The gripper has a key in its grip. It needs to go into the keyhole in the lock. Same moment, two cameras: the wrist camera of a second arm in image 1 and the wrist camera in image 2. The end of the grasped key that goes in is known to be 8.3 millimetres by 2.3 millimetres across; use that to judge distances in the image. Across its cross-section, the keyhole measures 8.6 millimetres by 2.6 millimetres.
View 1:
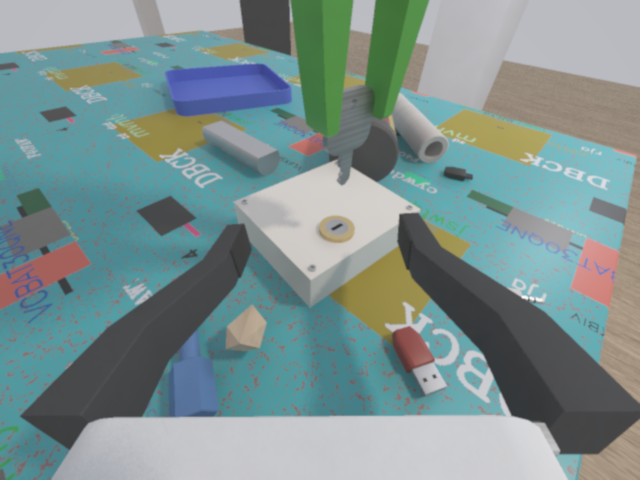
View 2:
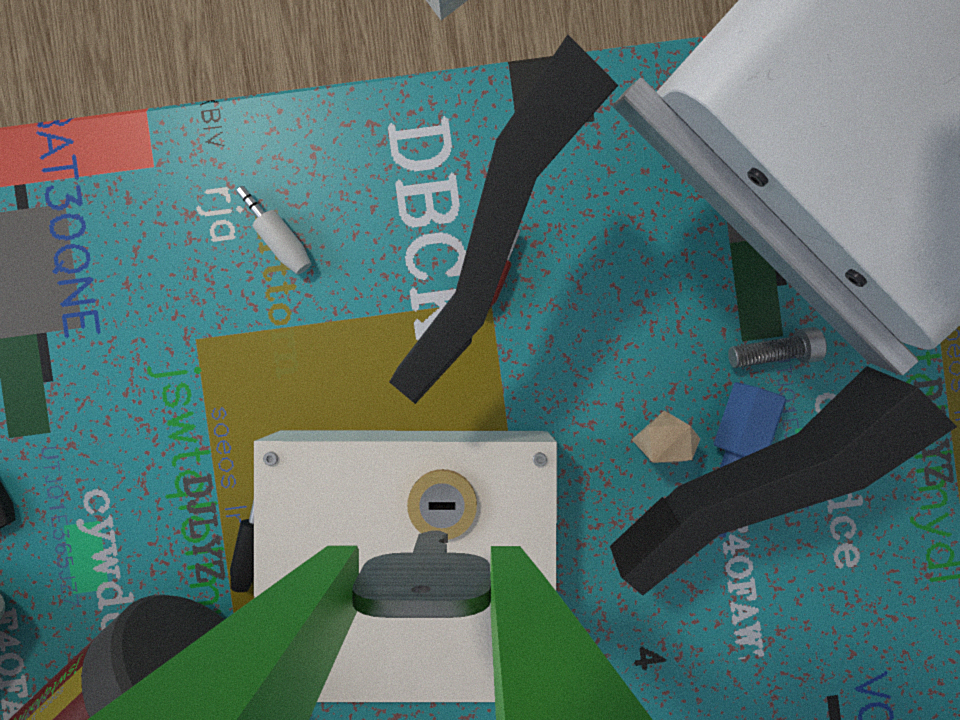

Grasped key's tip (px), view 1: x=341, y=184
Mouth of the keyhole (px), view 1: x=337, y=226
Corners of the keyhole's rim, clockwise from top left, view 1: x=330, y=228, x=340, y=223, x=343, y=225, x=333, y=231
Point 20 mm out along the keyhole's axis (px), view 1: x=339, y=200
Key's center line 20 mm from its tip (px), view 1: x=345, y=149
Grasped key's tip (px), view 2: x=435, y=534
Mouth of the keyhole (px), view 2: x=442, y=505
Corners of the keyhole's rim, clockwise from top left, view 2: x=428, y=501, x=455, y=501, x=455, y=509, x=428, y=509
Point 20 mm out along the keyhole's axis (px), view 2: x=438, y=523
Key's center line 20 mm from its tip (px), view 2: x=429, y=560
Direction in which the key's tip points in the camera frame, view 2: [0.00, -0.01, 1.00]
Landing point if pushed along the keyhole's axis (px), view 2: x=442, y=505
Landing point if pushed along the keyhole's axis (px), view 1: x=337, y=227
